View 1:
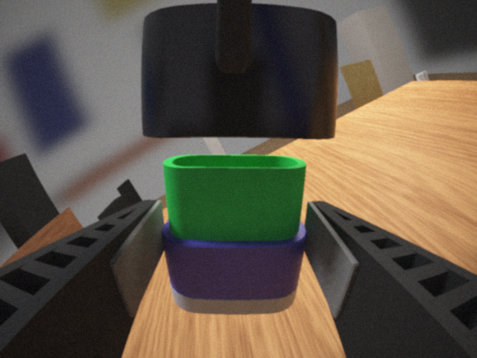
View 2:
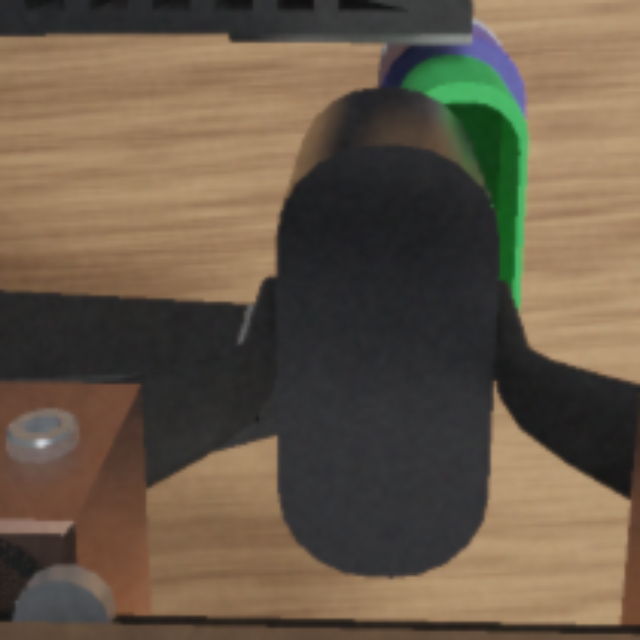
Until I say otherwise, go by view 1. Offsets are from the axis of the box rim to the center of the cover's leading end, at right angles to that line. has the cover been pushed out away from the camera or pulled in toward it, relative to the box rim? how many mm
pulled in toward the camera, 10.6 mm
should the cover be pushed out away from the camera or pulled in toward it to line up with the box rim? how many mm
pushed out away from the camera, 10.6 mm
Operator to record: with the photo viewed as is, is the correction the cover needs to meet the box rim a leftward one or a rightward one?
Leftward
